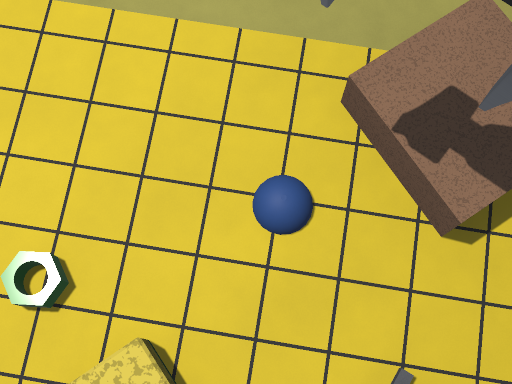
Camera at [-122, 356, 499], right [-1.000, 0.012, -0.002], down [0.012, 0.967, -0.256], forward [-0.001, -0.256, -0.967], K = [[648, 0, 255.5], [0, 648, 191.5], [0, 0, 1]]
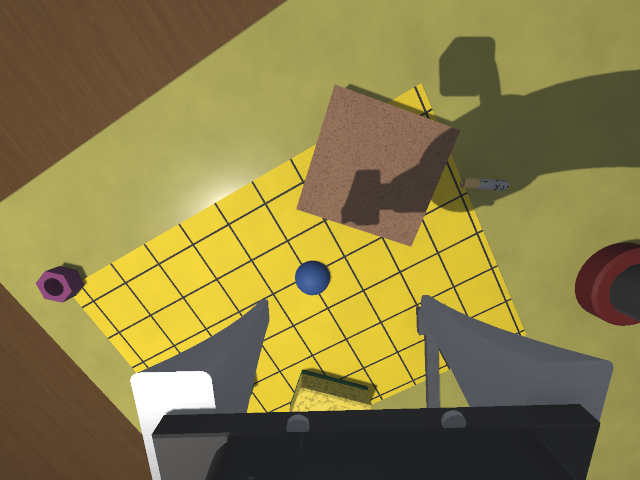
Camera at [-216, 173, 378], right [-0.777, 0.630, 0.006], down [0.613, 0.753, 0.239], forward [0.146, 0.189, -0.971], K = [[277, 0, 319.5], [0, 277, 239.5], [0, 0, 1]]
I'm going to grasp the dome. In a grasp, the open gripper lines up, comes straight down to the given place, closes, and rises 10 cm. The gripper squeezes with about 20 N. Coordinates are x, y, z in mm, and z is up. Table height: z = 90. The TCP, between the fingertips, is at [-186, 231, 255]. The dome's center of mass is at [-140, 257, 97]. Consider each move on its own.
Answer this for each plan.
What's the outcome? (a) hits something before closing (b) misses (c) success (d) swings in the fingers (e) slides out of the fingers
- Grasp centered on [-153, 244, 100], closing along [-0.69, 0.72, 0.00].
e
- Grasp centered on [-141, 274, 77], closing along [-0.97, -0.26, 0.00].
a
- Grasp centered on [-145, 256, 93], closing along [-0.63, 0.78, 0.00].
c
